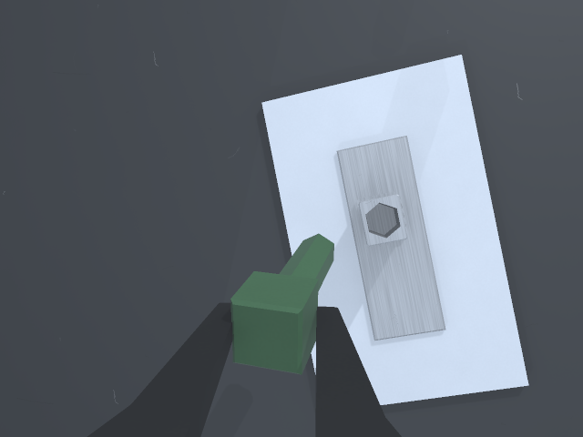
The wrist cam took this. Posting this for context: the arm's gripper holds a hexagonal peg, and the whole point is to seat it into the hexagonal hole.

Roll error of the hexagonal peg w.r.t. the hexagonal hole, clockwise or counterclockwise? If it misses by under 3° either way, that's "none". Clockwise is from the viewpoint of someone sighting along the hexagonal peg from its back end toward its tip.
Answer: Clockwise
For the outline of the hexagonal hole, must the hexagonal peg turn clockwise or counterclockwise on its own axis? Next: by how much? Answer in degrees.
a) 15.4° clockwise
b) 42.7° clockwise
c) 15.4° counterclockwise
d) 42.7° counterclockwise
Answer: c
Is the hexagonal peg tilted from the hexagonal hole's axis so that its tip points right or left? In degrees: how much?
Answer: Right, 6.9°
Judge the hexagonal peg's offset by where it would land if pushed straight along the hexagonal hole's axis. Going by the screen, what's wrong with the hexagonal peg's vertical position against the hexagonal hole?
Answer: It's low
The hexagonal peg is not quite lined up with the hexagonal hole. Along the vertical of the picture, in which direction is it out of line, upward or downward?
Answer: Downward
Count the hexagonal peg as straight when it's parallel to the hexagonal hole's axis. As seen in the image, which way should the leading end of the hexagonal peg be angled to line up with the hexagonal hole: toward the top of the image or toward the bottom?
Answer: bottom
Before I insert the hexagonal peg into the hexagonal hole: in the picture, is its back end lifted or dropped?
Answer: Dropped
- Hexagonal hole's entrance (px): (382, 220)
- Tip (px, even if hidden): (318, 249)
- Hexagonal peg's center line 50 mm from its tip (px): (282, 310)
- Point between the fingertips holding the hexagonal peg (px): (278, 310)
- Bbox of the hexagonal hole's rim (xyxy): [365, 203, 400, 237]
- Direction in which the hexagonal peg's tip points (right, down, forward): [0.27, -0.30, 0.92]
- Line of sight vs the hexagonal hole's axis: 2.0°
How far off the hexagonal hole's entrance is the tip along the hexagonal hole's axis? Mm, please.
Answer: Unclear when looking along the axis: probably 1 to 22 mm. A side view would settle it.
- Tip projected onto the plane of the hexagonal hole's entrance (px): (321, 247)
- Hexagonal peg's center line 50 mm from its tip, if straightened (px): (301, 263)
